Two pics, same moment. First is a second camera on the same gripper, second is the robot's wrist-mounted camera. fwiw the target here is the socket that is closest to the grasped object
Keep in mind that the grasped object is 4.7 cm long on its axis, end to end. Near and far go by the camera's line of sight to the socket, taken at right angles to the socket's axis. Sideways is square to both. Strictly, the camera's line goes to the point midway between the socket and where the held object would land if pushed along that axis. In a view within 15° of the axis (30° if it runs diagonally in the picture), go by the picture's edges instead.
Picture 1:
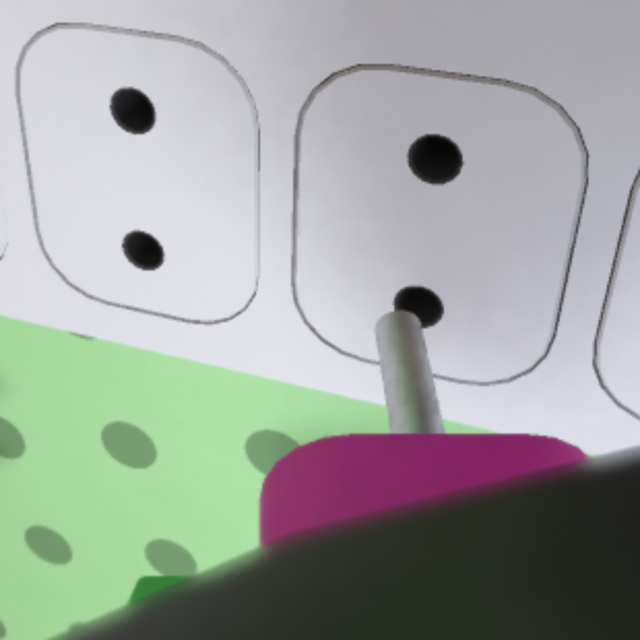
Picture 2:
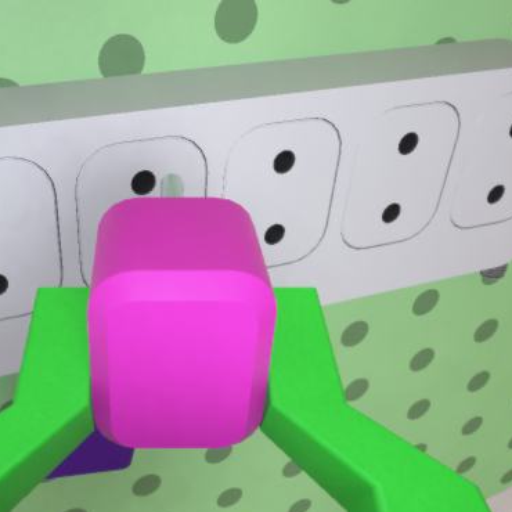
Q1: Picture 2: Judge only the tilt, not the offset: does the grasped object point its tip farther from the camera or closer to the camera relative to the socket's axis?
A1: farther
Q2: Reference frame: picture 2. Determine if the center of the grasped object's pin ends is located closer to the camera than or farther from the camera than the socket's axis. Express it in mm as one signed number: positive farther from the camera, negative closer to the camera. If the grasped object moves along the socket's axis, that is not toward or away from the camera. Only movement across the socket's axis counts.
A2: -7
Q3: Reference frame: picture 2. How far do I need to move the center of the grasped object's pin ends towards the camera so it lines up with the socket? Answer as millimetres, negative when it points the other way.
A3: -7
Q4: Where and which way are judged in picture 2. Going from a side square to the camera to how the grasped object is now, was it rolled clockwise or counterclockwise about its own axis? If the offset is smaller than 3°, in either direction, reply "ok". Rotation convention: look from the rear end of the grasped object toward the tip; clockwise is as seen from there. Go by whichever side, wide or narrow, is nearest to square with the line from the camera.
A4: clockwise
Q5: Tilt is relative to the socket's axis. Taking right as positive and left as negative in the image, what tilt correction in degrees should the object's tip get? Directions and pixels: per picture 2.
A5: -16°
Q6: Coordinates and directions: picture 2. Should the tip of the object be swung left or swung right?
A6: It should be swung left.
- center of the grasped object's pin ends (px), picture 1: (389, 402)
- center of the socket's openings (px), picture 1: (426, 236)
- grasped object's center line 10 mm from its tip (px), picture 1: (401, 476)
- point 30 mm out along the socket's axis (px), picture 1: (353, 408)
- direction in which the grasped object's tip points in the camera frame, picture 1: [0.00, -0.56, 0.83]
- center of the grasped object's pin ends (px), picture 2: (170, 228)
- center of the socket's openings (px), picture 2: (143, 221)
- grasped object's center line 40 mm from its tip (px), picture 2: (178, 350)
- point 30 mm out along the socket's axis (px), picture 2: (195, 289)
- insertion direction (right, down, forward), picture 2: [-0.34, -0.56, 0.76]
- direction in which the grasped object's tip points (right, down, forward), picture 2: [0.00, -0.59, 0.81]
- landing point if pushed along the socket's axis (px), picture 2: (138, 190)
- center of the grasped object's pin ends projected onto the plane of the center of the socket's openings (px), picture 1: (429, 298)
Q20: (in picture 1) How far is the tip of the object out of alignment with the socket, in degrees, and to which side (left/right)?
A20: 20 degrees, left
